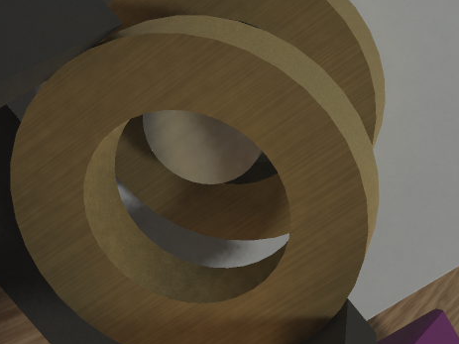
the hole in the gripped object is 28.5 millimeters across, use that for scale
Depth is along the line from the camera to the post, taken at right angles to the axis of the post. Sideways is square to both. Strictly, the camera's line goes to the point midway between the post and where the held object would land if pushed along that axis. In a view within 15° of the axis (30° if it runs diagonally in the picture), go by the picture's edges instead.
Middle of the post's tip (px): [202, 126]
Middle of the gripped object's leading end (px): [210, 180]
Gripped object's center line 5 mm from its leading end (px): [196, 196]
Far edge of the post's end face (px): [165, 166]
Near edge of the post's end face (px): [242, 84]
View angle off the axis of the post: 31°
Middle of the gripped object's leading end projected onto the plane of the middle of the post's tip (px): [227, 159]
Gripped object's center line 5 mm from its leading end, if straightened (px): [196, 195]

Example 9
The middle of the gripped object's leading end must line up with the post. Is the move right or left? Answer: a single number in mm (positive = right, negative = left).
-6.2

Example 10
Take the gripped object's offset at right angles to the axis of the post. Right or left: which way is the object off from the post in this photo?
It's off to the right.

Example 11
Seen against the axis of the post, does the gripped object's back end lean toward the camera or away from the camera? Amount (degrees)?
Away, 1°

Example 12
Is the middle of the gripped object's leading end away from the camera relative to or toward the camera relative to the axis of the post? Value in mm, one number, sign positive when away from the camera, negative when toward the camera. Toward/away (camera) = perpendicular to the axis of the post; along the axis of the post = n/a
1.3

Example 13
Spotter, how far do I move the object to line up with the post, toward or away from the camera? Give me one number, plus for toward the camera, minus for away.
+1.3 mm

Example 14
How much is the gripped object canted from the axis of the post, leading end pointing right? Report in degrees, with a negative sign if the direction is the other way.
-1
